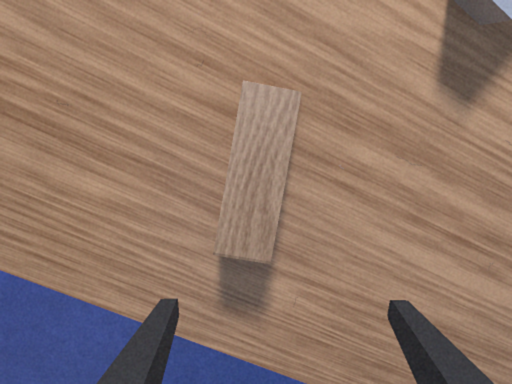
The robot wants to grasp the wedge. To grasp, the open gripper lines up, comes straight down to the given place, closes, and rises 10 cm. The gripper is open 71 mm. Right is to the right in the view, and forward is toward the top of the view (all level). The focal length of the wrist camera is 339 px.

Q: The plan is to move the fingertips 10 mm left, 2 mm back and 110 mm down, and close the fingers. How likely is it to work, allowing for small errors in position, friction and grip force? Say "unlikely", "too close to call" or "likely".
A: unlikely
